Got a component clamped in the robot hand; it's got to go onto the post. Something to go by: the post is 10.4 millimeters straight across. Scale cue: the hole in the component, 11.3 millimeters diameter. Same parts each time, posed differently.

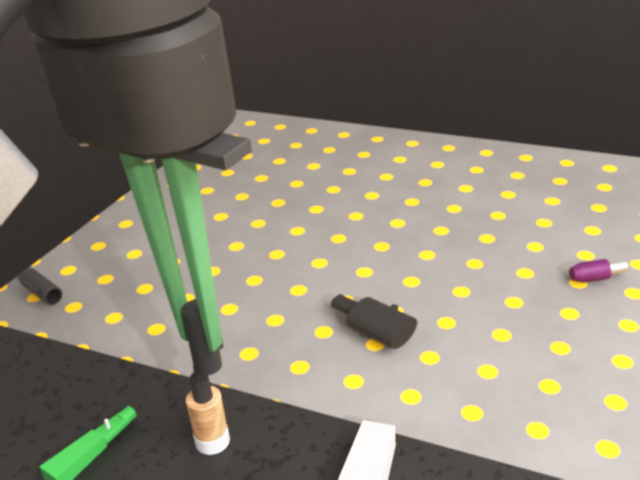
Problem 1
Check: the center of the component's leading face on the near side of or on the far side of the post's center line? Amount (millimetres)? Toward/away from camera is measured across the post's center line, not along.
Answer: near side, 5.1 mm

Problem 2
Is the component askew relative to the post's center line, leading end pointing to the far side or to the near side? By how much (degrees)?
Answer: 0 deg

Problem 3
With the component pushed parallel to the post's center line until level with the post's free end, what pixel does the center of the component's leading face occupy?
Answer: (208, 366)

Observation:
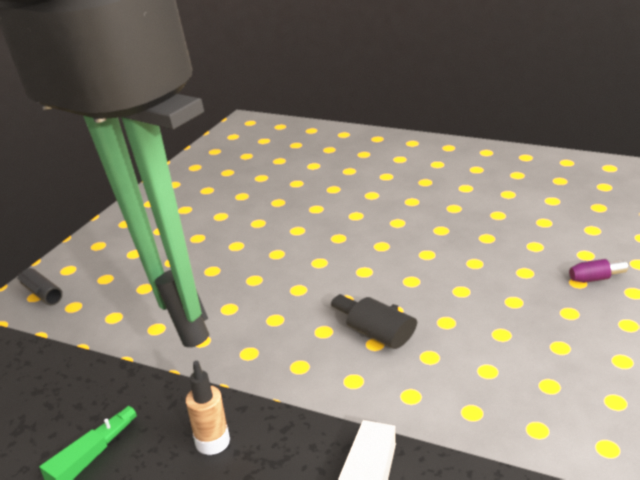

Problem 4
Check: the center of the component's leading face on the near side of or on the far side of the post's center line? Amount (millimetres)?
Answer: far side, 1.9 mm

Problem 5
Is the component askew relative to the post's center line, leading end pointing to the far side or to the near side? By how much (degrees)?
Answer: near side, 10 deg

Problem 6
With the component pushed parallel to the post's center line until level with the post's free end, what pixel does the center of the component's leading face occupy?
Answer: (200, 358)

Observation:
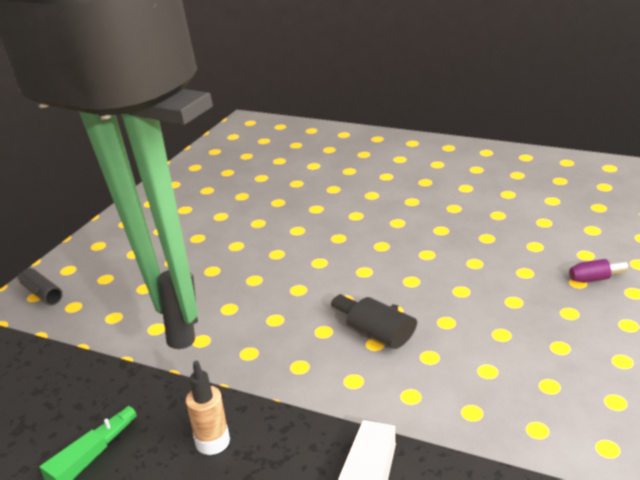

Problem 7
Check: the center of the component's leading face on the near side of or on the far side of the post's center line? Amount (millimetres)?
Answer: near side, 1.2 mm

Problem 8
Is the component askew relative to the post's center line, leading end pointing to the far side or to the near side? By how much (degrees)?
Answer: near side, 1 deg

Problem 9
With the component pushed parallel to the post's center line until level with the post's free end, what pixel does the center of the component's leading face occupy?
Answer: (186, 366)

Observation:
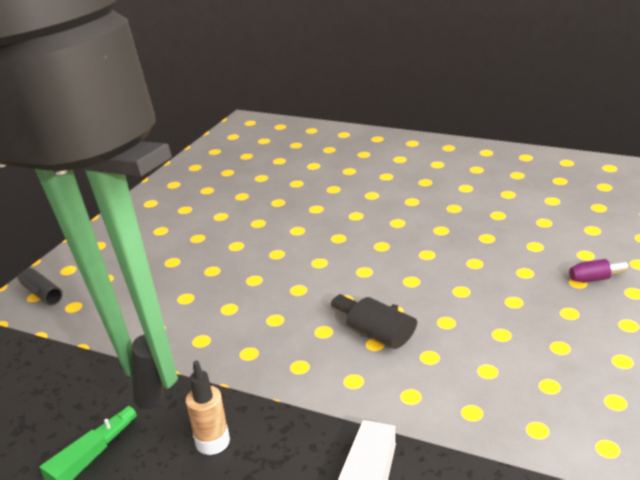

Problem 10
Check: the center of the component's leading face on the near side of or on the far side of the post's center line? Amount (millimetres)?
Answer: near side, 18.3 mm

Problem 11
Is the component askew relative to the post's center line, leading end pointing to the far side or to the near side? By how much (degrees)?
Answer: far side, 12 deg

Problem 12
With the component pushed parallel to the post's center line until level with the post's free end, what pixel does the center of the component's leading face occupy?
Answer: (149, 400)

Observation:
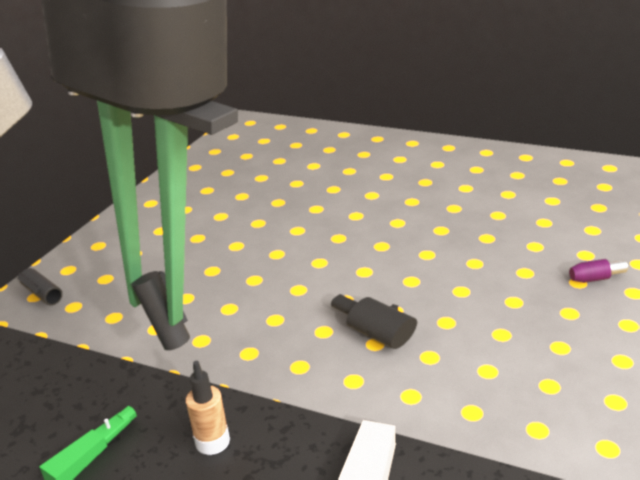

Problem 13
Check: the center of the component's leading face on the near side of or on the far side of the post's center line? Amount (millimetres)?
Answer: far side, 2.6 mm

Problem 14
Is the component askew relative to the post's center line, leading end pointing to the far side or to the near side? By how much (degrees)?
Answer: near side, 17 deg

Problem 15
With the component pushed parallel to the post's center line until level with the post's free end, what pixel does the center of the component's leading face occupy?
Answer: (181, 362)

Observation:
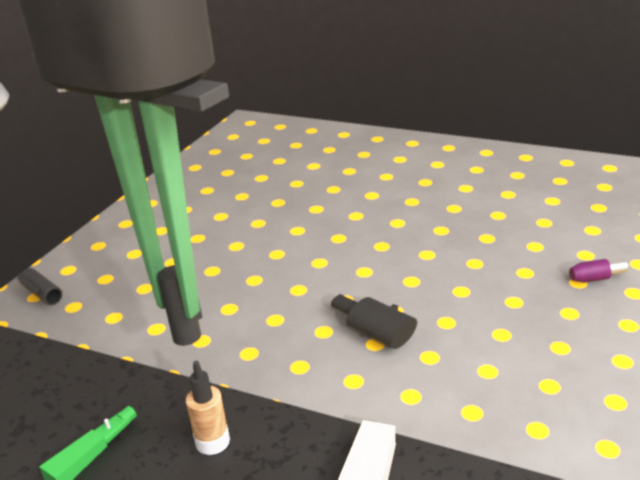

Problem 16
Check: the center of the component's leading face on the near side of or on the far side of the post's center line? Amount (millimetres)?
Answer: near side, 1.3 mm

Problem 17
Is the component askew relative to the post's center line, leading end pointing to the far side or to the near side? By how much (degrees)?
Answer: near side, 6 deg

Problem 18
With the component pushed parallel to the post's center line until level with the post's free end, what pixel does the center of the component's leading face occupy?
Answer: (193, 364)

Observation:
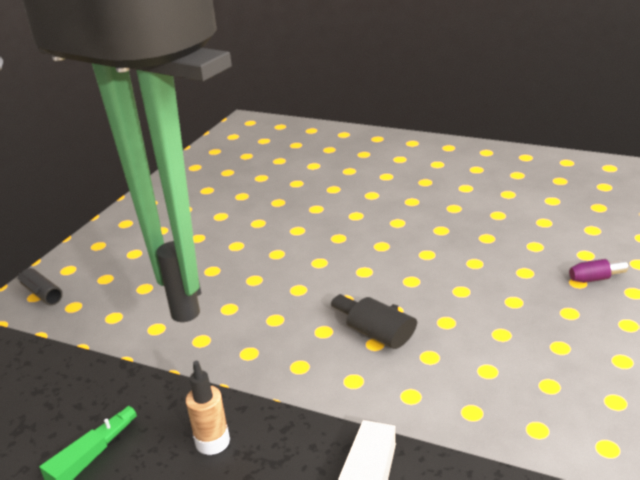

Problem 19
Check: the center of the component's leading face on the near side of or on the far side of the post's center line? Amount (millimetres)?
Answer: 0.0 mm

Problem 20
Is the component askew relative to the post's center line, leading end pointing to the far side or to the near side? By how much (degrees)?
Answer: 0 deg

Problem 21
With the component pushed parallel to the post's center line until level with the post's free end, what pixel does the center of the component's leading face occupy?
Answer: (195, 362)

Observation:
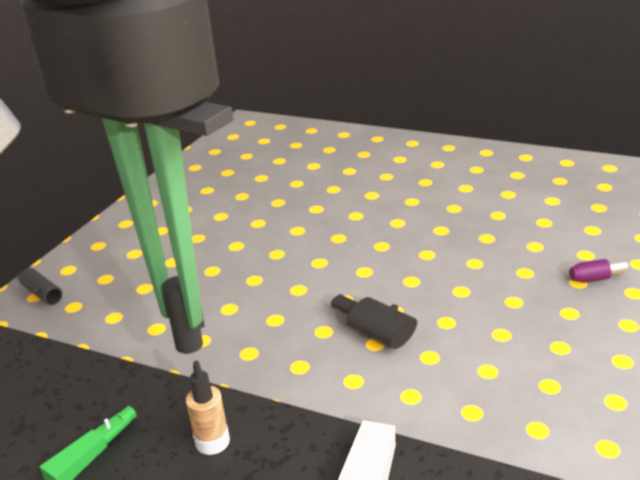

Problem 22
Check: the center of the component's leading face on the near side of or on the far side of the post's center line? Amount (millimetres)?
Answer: far side, 4.0 mm

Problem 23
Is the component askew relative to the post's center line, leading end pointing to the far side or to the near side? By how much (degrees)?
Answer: near side, 3 deg

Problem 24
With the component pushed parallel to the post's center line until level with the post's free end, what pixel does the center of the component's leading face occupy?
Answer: (192, 358)
